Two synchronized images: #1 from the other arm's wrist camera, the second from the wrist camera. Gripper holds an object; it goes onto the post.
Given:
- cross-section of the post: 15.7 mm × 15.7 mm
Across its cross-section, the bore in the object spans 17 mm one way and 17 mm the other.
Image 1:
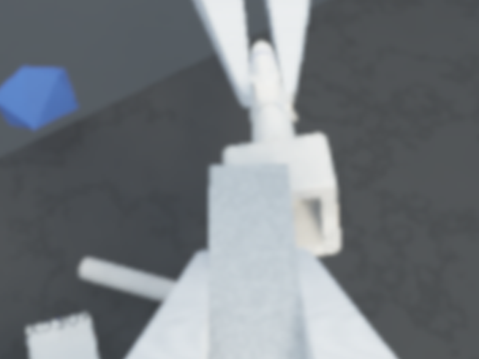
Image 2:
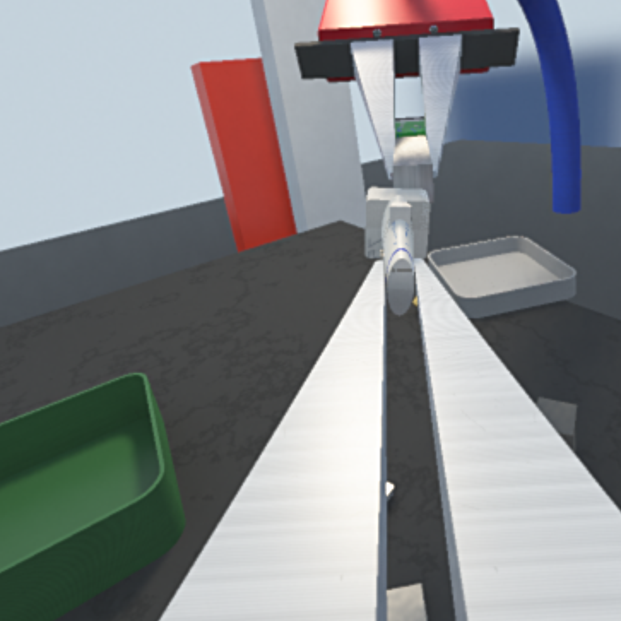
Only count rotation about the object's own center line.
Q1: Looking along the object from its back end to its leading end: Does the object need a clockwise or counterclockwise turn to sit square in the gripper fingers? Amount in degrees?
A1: 6 degrees counterclockwise
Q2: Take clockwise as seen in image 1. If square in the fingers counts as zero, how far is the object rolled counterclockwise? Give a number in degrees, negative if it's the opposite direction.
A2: 6
